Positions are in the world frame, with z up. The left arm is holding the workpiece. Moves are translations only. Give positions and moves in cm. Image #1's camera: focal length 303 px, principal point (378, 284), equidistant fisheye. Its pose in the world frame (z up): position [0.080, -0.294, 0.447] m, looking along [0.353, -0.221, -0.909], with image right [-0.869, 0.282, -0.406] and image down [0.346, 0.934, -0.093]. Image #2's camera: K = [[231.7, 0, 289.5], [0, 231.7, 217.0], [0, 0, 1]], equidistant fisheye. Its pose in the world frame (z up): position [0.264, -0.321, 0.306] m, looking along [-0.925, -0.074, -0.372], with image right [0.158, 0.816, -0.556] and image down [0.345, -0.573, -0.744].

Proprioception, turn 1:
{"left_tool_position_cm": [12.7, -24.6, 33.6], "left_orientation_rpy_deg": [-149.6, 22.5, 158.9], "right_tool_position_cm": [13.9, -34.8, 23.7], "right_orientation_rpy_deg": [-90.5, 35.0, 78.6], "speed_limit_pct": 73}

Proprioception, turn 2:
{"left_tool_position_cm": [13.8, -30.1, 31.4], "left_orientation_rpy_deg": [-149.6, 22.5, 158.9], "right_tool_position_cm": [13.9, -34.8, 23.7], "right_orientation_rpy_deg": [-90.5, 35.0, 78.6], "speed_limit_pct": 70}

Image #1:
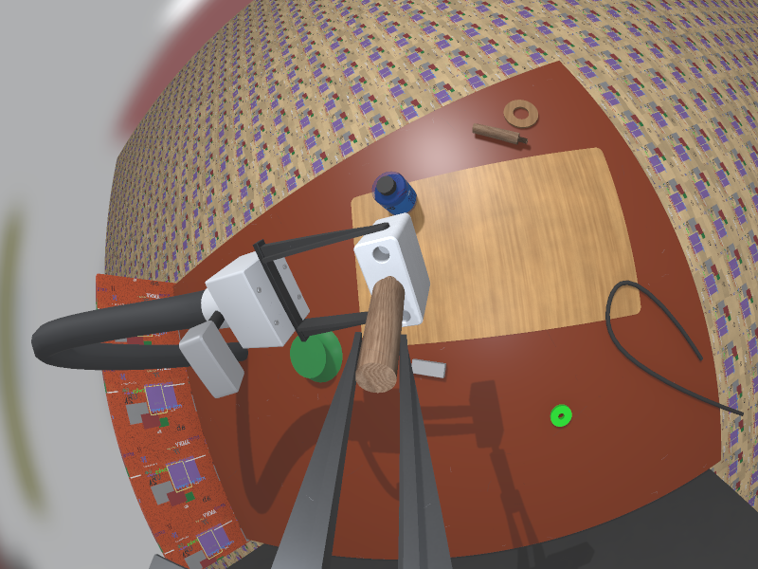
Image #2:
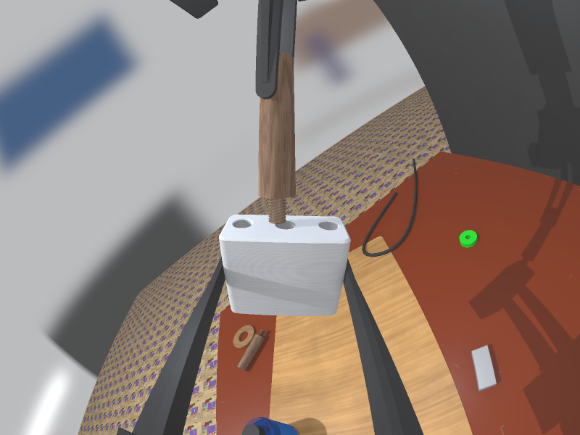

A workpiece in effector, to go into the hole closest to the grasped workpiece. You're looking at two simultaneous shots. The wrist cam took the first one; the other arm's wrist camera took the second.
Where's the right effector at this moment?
[13.9, -34.8, 23.7]

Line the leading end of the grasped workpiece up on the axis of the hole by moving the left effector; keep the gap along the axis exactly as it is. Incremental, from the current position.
[0.1, 0.4, -0.3]
